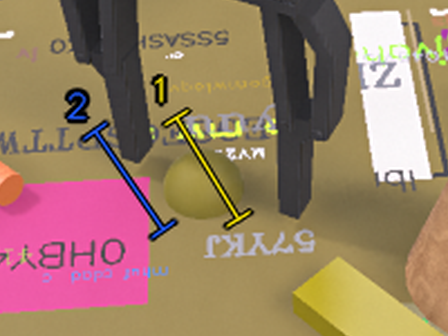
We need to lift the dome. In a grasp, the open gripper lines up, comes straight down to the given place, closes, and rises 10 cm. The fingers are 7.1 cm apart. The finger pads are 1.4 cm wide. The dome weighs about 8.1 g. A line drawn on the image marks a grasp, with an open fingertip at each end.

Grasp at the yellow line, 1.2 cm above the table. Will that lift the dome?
No.
